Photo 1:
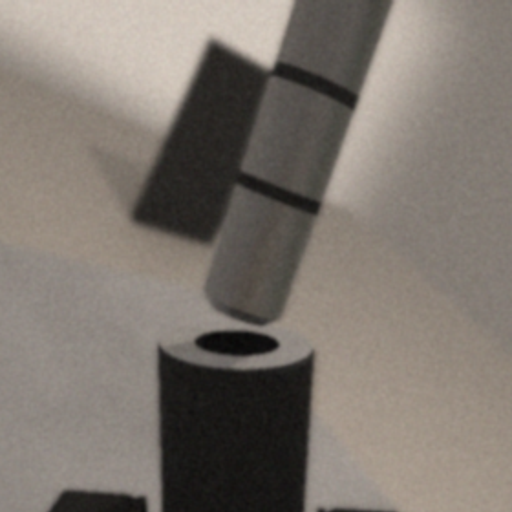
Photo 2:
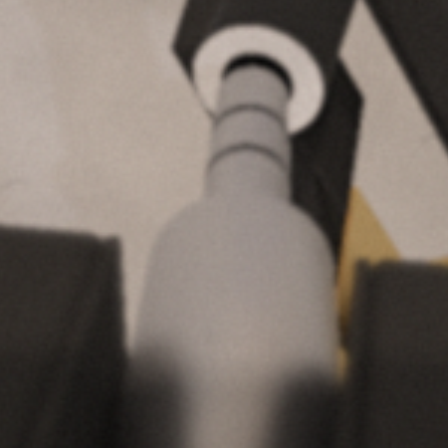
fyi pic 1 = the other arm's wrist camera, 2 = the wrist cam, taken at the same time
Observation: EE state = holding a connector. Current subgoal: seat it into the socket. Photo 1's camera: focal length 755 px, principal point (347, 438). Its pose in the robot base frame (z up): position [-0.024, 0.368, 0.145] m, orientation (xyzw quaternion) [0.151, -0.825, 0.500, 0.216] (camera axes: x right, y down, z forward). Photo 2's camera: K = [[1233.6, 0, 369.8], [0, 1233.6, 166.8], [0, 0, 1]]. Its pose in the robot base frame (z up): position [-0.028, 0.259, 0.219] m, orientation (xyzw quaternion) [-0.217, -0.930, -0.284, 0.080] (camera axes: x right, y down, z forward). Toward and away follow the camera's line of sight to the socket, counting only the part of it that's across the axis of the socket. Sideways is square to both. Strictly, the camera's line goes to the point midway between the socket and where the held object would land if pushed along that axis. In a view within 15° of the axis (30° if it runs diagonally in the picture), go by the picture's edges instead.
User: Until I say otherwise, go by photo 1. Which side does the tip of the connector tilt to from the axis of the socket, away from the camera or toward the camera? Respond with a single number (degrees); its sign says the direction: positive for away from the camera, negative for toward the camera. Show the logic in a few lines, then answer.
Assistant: If it were straight, the connector would be seen about 74° from end-on
It's seen about 79° from end-on
Its rear end leans 79 - 74 = 5° away from the camera, so its tip points toward the camera
Final answer: -5

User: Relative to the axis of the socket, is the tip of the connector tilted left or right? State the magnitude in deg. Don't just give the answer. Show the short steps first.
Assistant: Tip at (238, 314)
20 mm back along its center line: (330, 43)
If it were straight, that would be at (244, 17)
The difference has a component of 87.3 px right
At about 14.95 px/mm, that's 87.3 / 14.95 = 5.8 mm
Its rear end leans asin(5.8 / 20) = 17° that way, so its tip points left
Final answer: left, 17°
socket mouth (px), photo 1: (237, 343)
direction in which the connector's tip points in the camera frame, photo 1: [-0.36, 0.89, 0.29]
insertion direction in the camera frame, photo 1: [-0.08, 0.90, 0.42]
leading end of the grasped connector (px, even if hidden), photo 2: (252, 97)
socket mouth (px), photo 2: (257, 83)
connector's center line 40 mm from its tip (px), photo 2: (235, 362)
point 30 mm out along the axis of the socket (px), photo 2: (159, 321)
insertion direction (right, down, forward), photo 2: [0.16, -0.61, 0.78]
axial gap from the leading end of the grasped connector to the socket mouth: 2.3 mm
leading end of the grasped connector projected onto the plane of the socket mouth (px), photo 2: (258, 83)
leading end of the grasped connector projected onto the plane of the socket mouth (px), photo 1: (238, 343)

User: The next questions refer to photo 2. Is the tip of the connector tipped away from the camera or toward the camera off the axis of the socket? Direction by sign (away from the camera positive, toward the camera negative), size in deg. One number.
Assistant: 16

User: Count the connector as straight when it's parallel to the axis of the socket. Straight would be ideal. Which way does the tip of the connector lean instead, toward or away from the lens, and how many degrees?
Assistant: Away from the lens, 16°
